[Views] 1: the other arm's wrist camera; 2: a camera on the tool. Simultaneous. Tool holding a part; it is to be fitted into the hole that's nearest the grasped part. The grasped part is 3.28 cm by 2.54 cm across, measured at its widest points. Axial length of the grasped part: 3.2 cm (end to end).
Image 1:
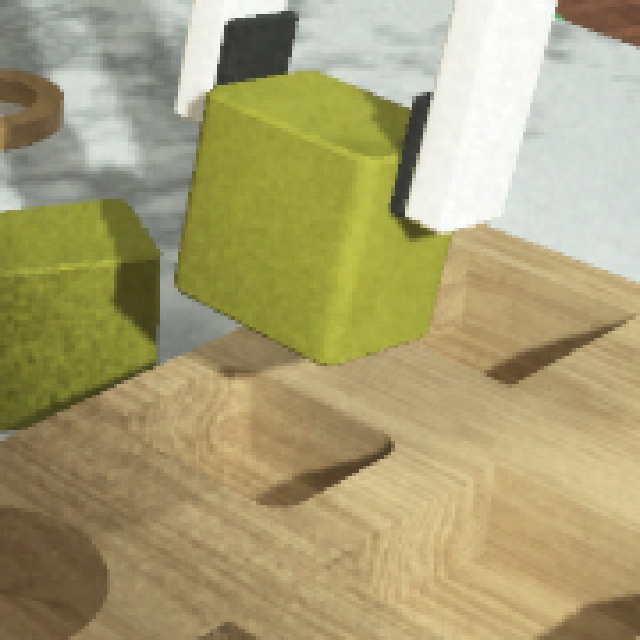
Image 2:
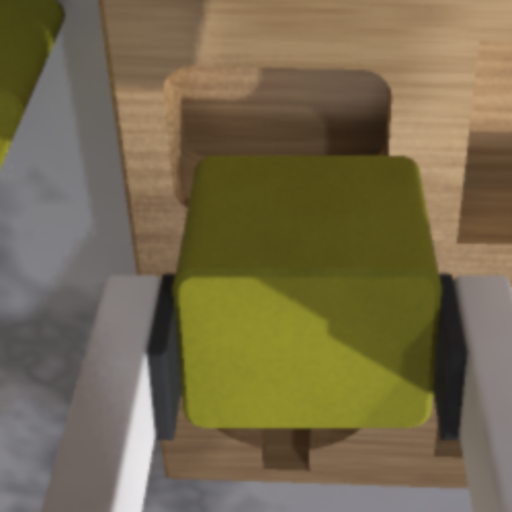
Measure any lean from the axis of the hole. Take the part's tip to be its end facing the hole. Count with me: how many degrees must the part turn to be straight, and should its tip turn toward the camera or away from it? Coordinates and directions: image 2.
8 degrees, toward the camera.
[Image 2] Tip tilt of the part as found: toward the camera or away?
As found, the tip is tilted 8° away from the camera.
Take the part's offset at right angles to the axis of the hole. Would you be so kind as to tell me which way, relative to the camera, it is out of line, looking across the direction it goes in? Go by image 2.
Toward the camera
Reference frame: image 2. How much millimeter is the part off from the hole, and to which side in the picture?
5.8 mm to the right
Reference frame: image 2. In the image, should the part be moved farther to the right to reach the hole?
No
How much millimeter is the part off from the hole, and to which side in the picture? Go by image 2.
5.8 mm to the right
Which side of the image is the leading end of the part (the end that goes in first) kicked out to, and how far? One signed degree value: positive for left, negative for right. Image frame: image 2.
2°
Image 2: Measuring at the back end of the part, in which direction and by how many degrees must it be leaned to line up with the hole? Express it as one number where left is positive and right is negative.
+2°
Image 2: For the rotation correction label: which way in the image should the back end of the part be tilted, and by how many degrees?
Left, 2°
